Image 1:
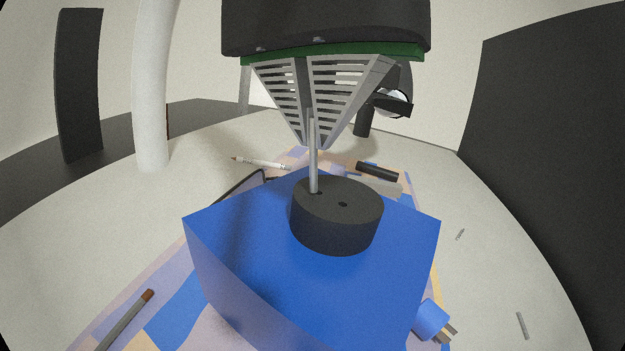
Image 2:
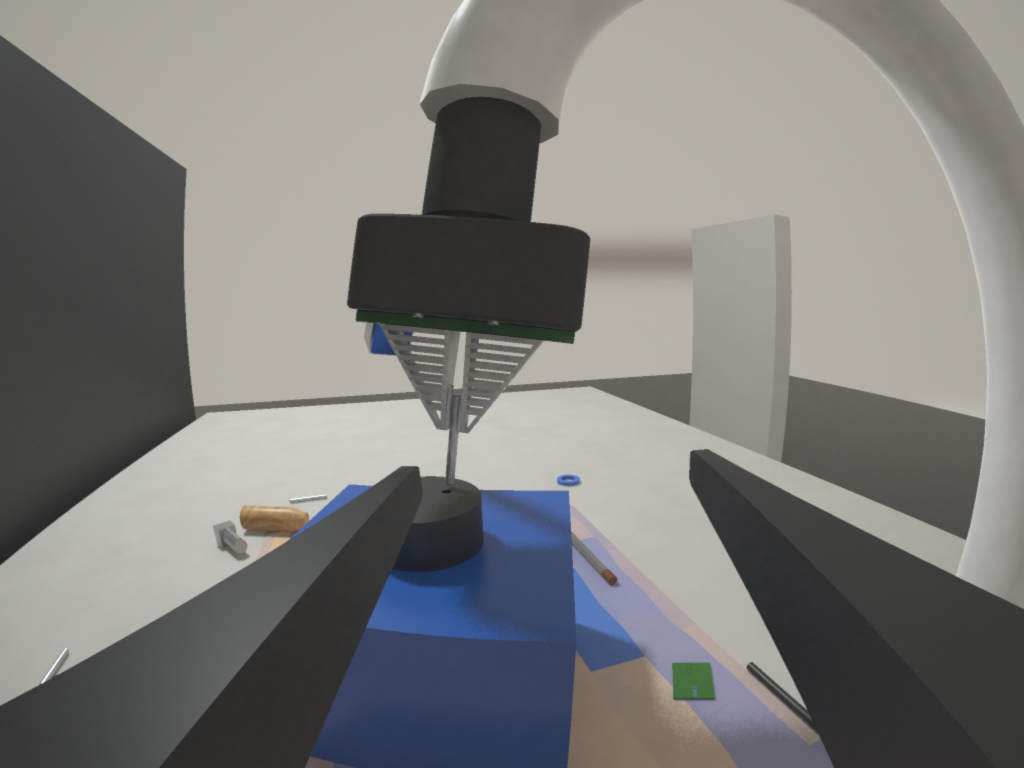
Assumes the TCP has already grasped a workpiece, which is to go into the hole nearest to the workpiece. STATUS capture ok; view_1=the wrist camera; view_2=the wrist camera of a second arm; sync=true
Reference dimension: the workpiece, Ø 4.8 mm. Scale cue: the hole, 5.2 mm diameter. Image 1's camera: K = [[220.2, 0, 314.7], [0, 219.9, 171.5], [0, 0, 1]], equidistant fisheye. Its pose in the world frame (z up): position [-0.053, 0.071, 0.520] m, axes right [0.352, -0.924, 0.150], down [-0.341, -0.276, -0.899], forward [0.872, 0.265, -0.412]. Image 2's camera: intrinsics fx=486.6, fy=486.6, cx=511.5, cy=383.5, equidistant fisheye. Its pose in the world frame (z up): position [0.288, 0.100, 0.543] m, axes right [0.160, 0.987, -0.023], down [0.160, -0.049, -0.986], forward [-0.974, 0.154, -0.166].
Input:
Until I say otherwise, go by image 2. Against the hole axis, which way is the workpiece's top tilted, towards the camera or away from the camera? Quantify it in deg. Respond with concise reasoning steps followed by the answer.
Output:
If it were straight, the workpiece would be seen about 69° from end-on
It's seen about 72° from end-on
Its top leans 72 - 69 = 3° away from the camera, so its tip points towards the camera
=> away, 3°

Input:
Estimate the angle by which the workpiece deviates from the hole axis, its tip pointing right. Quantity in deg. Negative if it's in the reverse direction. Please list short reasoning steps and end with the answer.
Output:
Tip at (449, 484)
30 mm back along its center line: (454, 426)
If it were straight, that would be at (445, 426)
The difference has a component of 8.6 px right
At about 2.05 px/mm, that's 8.6 / 2.05 = 4.2 mm
Its top leans asin(4.2 / 30) = 8° that way, so its tip points left
=> -8

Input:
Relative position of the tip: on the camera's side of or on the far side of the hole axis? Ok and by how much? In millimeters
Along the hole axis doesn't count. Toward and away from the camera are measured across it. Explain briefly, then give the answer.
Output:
Image 2: tip at (449, 484), hole at (446, 491)
Image 1: tip at (313, 192), hole at (318, 192)
Let g be the gap along the axis, d the offset away from image 2's camera, and s the offset to the right in image 2
s ≈ 1.6 mm
In image 2 it looks 3.6 mm out along the axis: 0.93 g + 0.37 d = 3.6
In image 1 it looks -0.3 mm out along the axis: 0.87 g - 0.47 d + 0.13 s = -0.3
Solving: g = 2.0 mm, d = 4.7 mm
=> far side, 4.7 mm
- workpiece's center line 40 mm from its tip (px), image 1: (313, 126)
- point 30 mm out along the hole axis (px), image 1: (326, 147)
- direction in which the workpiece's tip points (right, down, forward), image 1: [0.00, 0.91, 0.41]
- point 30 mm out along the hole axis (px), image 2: (442, 433)
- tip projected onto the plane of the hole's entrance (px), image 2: (449, 488)
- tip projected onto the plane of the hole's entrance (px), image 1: (313, 195)

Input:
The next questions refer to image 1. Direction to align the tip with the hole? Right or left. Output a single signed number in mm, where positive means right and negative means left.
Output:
2.9
